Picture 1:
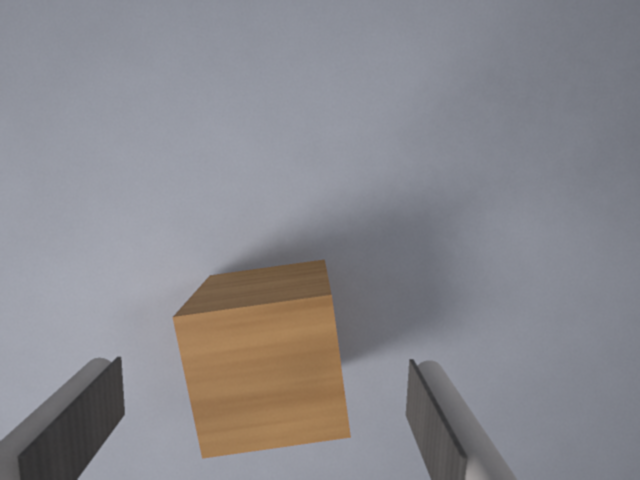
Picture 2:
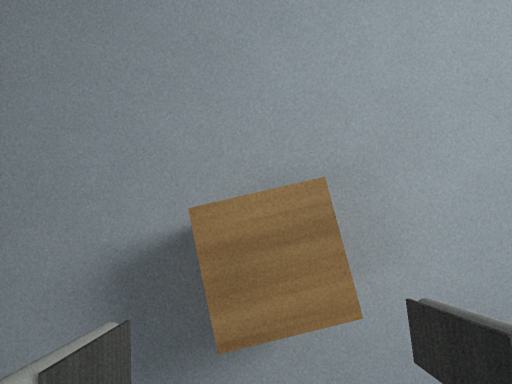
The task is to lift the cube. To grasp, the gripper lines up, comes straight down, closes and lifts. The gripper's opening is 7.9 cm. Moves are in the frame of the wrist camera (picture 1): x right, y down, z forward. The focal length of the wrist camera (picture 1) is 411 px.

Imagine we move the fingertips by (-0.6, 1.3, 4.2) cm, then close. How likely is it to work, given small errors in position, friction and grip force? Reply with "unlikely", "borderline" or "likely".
borderline
